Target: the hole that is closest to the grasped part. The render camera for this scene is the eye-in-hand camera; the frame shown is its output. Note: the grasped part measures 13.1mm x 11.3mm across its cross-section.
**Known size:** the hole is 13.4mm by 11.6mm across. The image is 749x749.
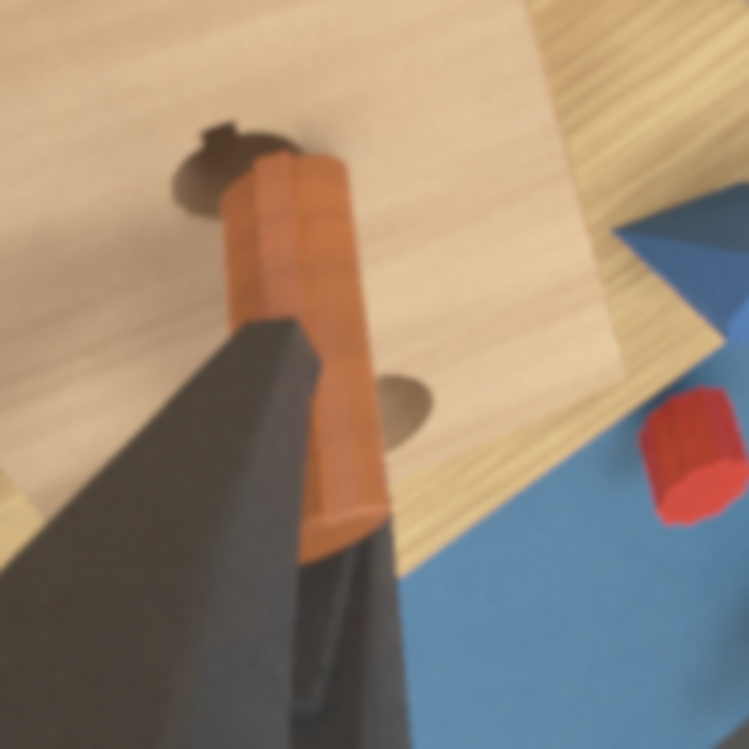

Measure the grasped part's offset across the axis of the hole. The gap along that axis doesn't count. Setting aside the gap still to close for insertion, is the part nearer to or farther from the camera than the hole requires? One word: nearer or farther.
nearer
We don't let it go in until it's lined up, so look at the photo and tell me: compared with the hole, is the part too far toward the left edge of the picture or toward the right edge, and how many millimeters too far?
Toward the right edge, 4 mm
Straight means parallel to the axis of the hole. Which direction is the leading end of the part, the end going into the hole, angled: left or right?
left
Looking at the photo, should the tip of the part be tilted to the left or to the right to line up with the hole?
To the right.
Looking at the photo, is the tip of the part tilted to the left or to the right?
To the left.
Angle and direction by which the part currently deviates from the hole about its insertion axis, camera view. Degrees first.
4.8° clockwise
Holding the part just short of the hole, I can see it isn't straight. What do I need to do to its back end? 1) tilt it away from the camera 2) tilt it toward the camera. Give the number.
2
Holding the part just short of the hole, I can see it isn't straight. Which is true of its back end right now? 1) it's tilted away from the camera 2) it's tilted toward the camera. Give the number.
1
